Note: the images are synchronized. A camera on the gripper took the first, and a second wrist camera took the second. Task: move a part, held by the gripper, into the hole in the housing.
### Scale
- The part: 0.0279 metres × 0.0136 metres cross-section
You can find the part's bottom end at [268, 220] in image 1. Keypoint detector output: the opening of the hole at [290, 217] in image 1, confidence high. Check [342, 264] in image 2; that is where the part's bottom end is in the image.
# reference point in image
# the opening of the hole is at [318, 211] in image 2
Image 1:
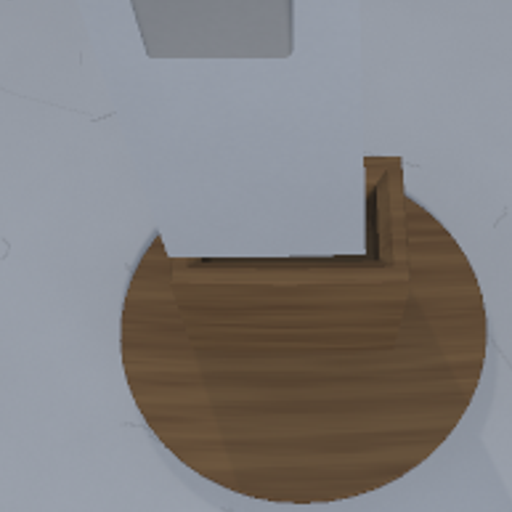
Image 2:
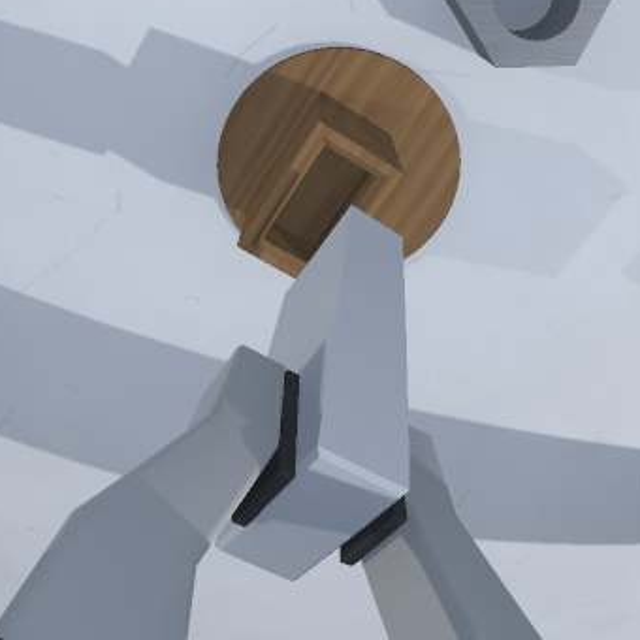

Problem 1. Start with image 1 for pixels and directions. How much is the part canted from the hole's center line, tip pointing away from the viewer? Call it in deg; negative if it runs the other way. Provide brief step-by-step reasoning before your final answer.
If it were straight, the part would be seen about 28° from end-on
It's seen about 33° from end-on
Its back end leans 33 - 28 = 5° away from the viewer, so its tip points toward the viewer
So: -5

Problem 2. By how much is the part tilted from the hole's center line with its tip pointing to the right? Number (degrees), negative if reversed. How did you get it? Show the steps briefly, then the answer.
Tip at [268, 220]
30 mm back along its center line: [243, 85]
If it were straight, that would be at [257, 100]
The difference has a component of 13.2 px to the left
At about 8.41 px/mm, that's 13.2 / 8.41 = 1.6 mm
Its back end leans asin(1.6 / 30) = 3° that way, so its tip points to the right
So: 3

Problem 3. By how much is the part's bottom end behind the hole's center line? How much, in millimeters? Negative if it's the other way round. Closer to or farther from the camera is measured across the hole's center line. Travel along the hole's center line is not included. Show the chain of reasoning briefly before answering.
Image 1: tip at [268, 220], hole at [290, 217]
Image 2: tip at [342, 264], hole at [318, 211]
Let g be the gap along the axis, d the offset away from image 1's camera, and s the offset to the right in image 1
s ≈ -3.5 mm
In image 1 it looks -0.3 mm out along the axis: 0.48 g + 0.88 d + 0.02 s = -0.3
In image 2 it looks 12.1 mm out along the axis: 0.4 g - 0.43 d - 0.81 s = 12.1
Solving: g = 14.4 mm, d = -8.1 mm
So: -8.1

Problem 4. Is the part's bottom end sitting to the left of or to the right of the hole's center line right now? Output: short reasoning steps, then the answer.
Tip at [268, 220], hole at [290, 217]
Gap along the axis ≈ 14.5 mm
Pushed straight in, it lands at [271, 262]
Its miss has a component of 21.3 px to the left
Scale that way ≈ 6.13 px/mm
Offset = 21.3 / 6.13 = 3.5 mm
So: left
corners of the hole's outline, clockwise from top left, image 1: [205, 179], [376, 178], [381, 256], [199, 256]
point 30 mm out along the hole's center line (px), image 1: [286, 113]
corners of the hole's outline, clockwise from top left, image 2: [325, 147], [377, 179], [312, 270], [261, 242]
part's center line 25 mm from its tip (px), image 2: [333, 326]
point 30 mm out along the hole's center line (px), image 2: [317, 271]
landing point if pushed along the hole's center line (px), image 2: [340, 237]
